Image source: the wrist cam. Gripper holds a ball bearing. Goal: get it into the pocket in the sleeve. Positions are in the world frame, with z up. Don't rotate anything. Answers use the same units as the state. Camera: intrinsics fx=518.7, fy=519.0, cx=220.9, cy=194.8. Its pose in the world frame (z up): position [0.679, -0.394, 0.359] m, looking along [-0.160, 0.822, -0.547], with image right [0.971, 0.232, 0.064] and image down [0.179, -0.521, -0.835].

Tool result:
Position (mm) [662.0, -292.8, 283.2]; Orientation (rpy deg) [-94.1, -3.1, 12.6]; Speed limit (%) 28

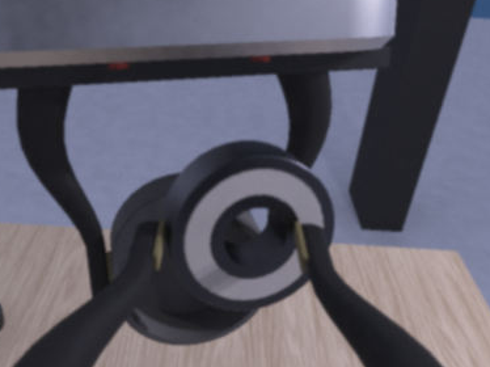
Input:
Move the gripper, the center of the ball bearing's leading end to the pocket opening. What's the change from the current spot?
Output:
[-10.2, -2.7, -24.7]
